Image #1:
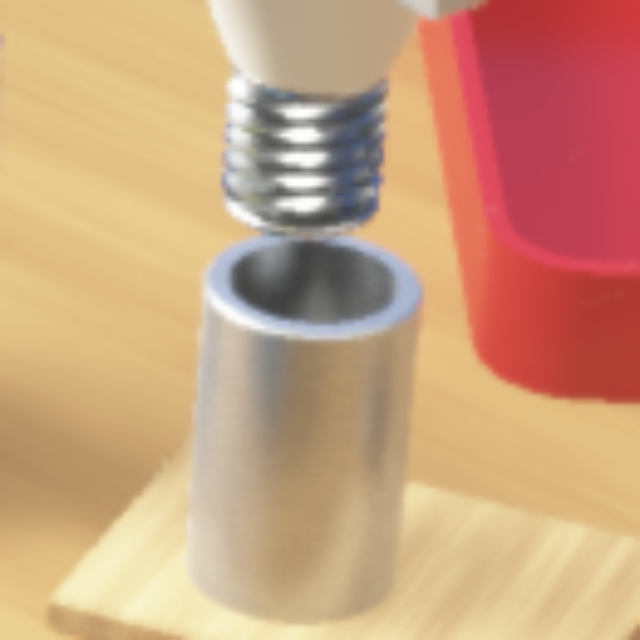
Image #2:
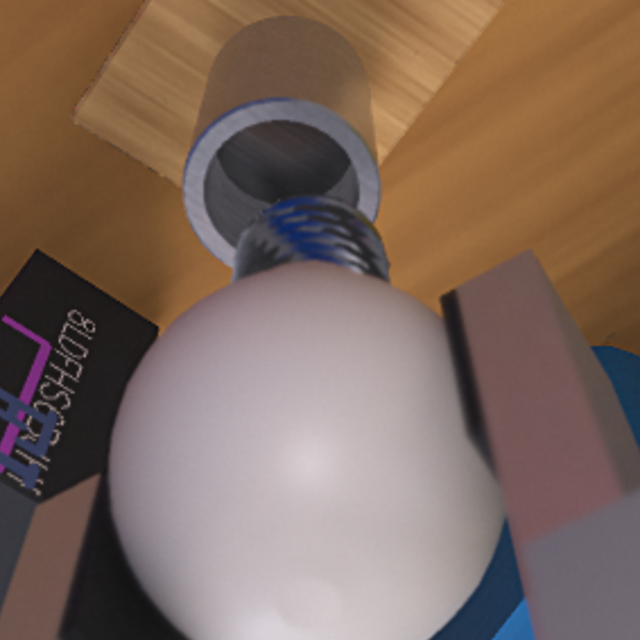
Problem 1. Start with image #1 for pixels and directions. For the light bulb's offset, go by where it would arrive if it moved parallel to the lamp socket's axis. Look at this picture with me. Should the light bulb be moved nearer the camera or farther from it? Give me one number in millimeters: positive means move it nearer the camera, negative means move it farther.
-4 mm
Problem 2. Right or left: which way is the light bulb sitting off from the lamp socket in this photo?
left
